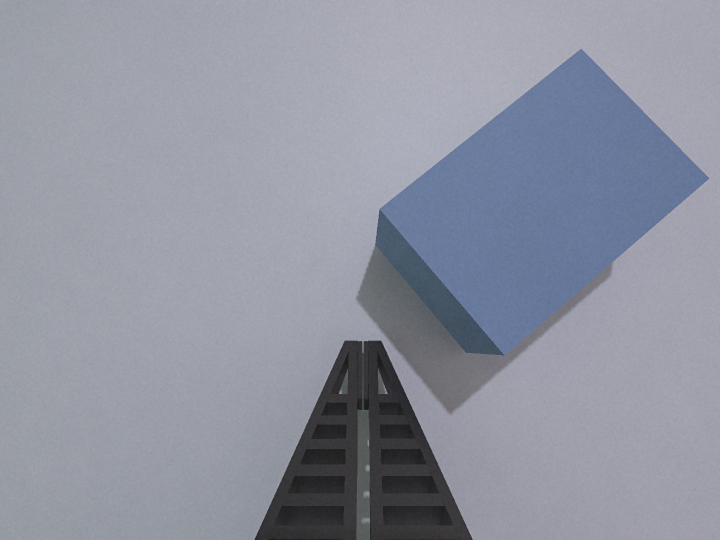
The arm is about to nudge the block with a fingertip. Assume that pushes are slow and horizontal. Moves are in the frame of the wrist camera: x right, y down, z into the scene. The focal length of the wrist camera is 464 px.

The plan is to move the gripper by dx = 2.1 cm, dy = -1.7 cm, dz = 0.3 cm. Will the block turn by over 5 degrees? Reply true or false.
false

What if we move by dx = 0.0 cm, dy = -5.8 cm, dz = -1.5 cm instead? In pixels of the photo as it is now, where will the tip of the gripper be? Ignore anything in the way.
[363, 111]

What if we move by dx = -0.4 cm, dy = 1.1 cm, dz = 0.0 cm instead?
[346, 387]
